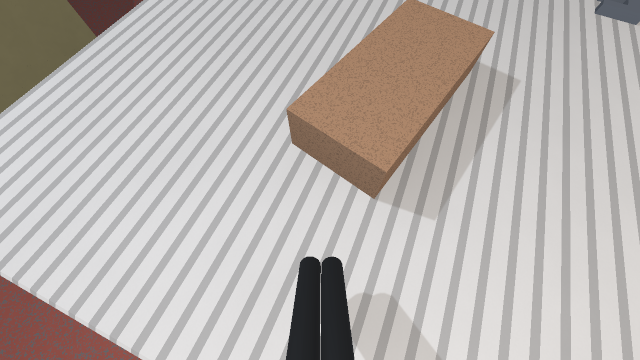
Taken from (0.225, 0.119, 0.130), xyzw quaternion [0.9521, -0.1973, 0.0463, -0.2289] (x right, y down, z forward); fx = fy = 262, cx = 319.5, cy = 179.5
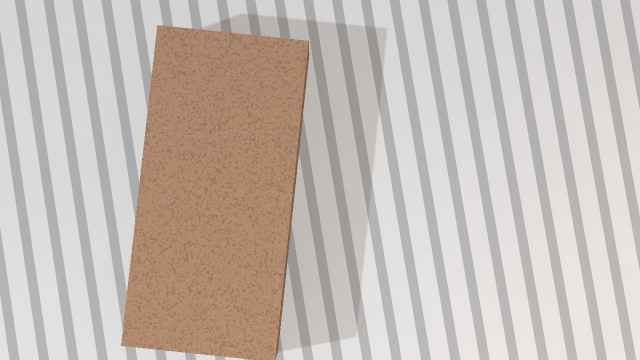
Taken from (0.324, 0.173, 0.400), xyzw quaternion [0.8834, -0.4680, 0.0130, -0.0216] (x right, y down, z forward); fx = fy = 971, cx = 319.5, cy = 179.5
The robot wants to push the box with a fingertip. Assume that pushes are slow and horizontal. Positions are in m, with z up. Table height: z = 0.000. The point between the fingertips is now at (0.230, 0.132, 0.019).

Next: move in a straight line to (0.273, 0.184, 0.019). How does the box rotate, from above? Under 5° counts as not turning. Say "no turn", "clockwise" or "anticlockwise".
no turn

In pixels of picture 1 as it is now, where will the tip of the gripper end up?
(356, 142)

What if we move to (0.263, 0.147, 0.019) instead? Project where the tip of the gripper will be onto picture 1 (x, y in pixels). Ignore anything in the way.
(374, 212)
